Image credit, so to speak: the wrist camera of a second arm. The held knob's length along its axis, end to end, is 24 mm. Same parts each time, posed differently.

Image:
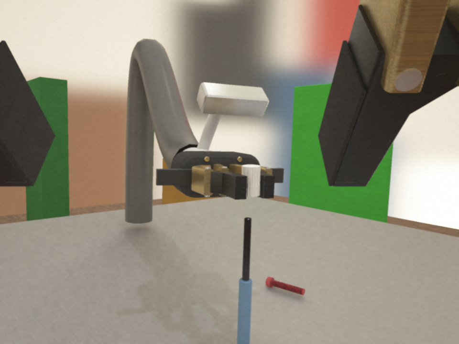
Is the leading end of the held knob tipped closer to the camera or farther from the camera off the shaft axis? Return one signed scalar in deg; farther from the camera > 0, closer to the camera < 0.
3.5
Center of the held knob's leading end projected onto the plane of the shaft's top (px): (249, 216)

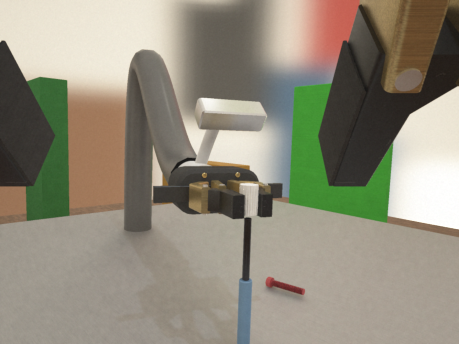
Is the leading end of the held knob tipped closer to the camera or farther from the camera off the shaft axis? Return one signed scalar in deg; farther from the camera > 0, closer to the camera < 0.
-0.1
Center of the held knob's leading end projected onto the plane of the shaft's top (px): (247, 218)

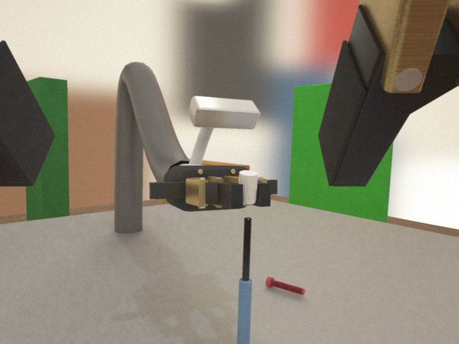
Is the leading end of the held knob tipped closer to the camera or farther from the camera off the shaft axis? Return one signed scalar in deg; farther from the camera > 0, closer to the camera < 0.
10.9
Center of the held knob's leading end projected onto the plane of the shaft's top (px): (245, 217)

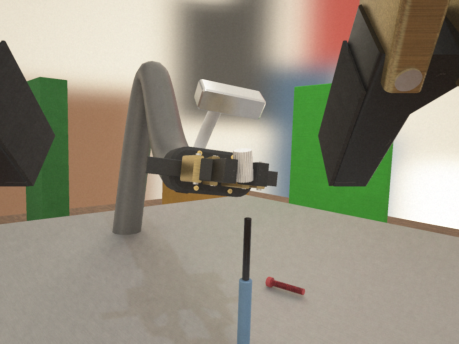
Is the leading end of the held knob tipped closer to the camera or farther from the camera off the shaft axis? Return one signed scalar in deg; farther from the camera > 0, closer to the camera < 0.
9.9
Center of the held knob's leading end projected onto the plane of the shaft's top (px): (242, 218)
